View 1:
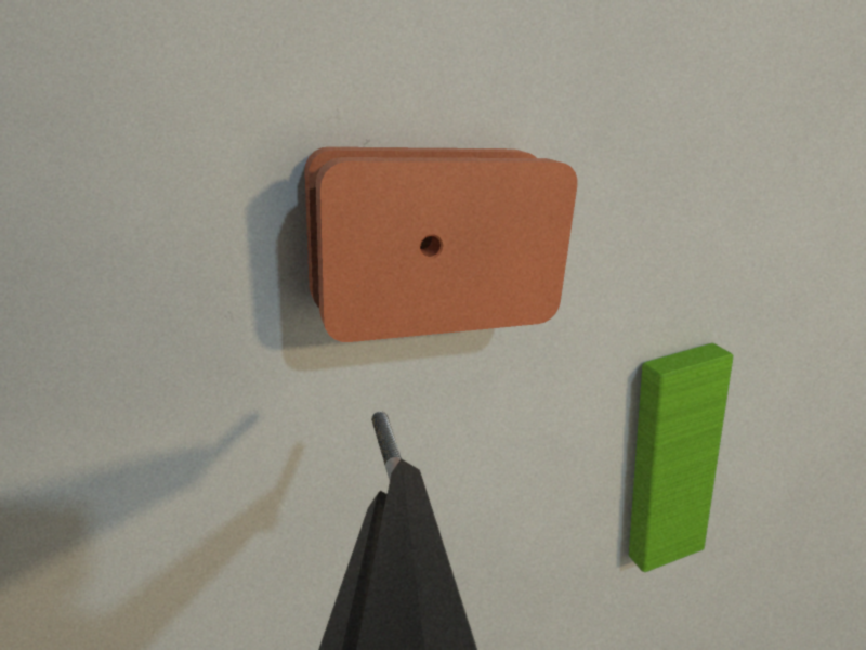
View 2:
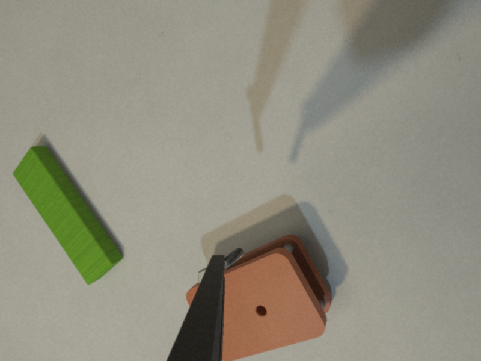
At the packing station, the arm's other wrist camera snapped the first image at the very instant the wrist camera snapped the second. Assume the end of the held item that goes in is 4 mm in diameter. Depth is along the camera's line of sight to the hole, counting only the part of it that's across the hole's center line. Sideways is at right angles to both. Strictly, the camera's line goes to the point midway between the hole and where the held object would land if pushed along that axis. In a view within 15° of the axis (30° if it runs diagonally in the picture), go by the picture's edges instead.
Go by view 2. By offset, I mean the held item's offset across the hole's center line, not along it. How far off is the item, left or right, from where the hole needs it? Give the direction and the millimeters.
23.7 mm left
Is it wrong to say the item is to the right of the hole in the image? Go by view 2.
Yes
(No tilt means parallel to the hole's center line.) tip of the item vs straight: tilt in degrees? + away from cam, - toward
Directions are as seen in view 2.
+4.9°
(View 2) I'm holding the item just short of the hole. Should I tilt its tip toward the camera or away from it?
Toward the camera.
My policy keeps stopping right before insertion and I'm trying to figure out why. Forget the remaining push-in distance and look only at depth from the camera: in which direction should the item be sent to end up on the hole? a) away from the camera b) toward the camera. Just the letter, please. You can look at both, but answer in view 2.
a
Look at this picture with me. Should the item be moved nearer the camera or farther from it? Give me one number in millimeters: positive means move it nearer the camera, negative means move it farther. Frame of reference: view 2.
-31.3 mm
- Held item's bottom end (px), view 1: (379, 417)
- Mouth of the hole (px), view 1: (431, 246)
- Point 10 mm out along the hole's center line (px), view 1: (444, 258)
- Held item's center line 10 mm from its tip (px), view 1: (387, 444)
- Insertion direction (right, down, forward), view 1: [-0.32, -0.39, 0.86]
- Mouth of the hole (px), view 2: (261, 311)
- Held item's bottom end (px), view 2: (239, 252)
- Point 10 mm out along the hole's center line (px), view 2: (254, 322)
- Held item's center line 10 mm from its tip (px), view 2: (230, 259)
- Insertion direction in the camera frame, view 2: [0.38, -0.19, 0.90]
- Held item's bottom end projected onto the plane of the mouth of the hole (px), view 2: (255, 236)
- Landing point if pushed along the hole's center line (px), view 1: (361, 378)
